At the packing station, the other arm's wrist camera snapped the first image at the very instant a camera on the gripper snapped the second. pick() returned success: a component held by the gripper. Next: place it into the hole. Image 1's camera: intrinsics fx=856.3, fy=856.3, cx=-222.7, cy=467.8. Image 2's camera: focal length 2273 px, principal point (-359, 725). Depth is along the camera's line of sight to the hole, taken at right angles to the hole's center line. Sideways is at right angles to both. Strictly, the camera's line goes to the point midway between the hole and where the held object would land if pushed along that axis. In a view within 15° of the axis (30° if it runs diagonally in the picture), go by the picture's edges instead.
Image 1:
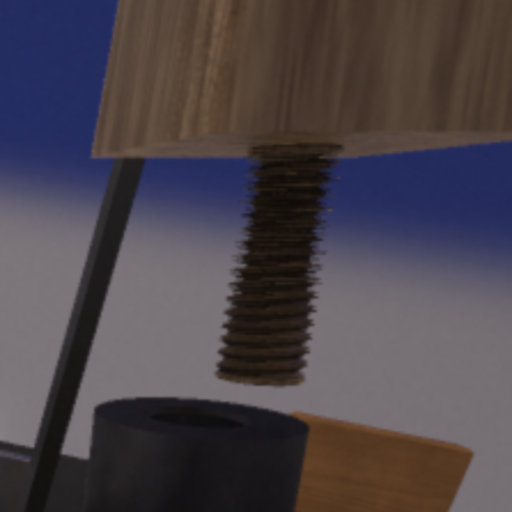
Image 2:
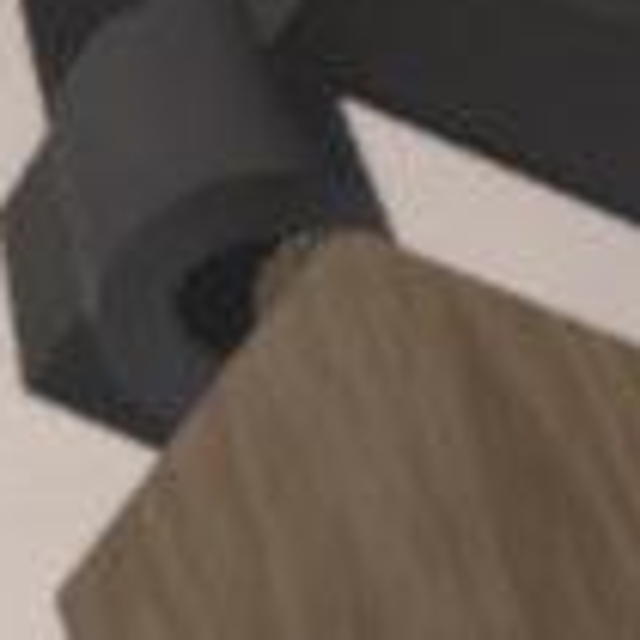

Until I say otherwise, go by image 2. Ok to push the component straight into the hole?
Not yet. Shift the component 4.4 mm to the left and 2.6 mm away from the viewer. Then slide it straight in.
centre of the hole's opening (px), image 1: (196, 416)
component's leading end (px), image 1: (258, 379)
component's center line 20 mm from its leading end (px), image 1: (292, 161)
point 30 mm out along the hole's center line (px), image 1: (242, 90)
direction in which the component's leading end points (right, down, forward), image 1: [0.00, 0.96, 0.28]
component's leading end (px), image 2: (318, 283)
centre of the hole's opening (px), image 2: (247, 303)
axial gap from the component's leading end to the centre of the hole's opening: 3.9 mm
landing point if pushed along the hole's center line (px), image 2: (305, 246)
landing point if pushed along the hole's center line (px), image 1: (251, 418)
